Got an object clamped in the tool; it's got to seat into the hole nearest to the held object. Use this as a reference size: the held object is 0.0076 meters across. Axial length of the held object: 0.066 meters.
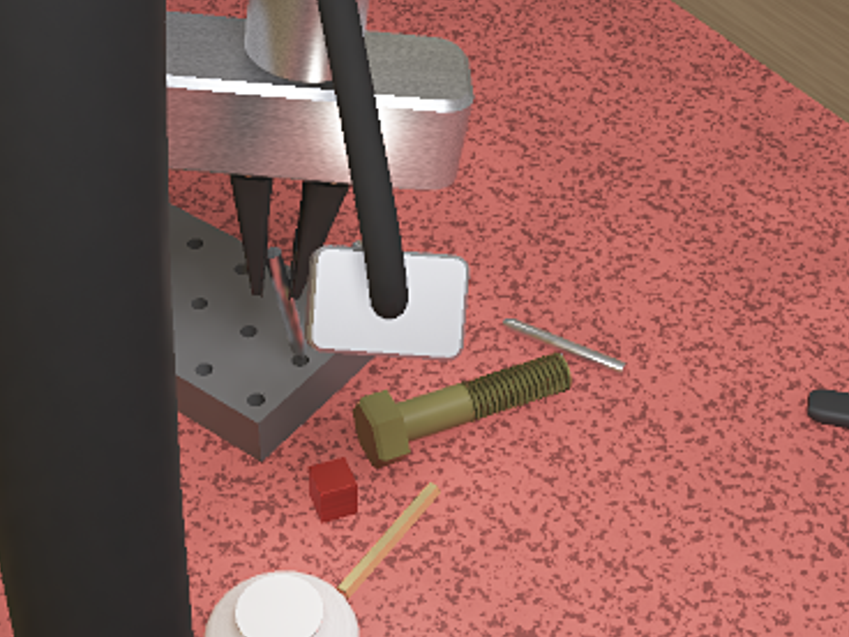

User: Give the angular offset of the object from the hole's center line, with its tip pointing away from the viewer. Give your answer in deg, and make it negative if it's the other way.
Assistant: 0
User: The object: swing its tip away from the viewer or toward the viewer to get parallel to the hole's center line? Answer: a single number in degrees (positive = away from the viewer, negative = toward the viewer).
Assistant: 0
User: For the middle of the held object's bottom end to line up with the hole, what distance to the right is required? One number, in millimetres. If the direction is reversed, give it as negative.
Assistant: -1
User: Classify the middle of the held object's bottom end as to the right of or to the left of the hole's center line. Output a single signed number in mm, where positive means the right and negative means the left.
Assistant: 1
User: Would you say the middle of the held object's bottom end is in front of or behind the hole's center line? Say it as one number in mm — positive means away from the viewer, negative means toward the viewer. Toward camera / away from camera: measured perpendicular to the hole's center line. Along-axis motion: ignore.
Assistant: 1
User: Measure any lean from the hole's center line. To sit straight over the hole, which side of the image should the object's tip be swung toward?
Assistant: Left
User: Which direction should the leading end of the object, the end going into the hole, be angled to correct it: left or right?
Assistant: left
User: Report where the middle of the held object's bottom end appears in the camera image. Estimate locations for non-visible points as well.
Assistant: [301, 355]
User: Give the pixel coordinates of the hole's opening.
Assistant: [300, 360]
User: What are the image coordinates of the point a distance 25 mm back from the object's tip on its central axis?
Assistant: [290, 318]
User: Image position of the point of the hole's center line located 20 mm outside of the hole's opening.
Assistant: [298, 330]
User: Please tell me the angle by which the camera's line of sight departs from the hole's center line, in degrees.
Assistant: 45
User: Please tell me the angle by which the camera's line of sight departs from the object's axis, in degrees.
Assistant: 45
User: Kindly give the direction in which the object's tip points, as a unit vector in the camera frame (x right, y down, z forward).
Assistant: [0.16, 0.69, 0.71]
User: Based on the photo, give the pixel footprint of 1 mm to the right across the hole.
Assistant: 2.1
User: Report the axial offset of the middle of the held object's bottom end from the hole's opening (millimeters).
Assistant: 3
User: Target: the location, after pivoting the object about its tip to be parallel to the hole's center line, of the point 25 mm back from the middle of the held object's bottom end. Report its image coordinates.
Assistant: [299, 316]
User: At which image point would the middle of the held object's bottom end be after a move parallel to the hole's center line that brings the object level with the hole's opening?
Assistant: [301, 359]
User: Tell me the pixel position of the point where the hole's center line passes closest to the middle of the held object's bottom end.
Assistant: [300, 356]
